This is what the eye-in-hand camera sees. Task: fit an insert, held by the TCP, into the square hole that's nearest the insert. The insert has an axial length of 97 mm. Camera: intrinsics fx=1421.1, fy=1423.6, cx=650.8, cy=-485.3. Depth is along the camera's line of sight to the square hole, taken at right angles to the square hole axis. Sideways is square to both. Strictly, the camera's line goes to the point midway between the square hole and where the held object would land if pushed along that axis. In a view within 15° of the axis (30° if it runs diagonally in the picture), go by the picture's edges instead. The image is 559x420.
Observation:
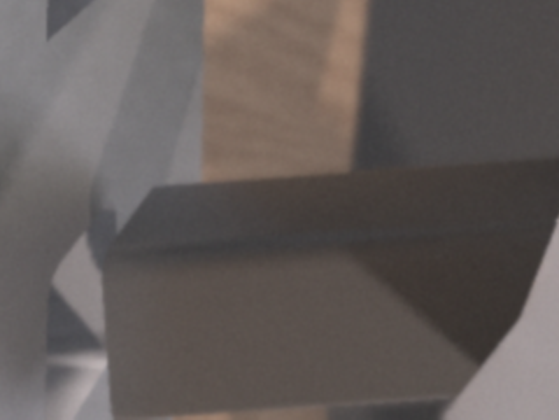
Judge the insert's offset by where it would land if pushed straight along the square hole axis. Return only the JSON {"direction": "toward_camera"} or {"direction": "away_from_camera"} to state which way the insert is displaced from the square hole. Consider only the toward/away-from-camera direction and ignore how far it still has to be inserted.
{"direction": "away_from_camera"}
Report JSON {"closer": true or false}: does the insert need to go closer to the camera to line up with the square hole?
{"closer": true}
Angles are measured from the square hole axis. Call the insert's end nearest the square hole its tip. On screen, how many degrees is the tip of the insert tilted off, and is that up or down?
4°, down
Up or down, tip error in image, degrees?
Down 4°
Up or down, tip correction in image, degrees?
Up 4°
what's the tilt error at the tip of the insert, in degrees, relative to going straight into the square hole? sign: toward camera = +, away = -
-3°
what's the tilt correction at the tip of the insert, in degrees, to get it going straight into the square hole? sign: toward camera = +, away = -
+3°
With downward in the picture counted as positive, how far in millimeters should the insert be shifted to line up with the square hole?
+1.8 mm
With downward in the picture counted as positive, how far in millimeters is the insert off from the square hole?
-1.8 mm
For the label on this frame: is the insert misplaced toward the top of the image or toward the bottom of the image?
Top
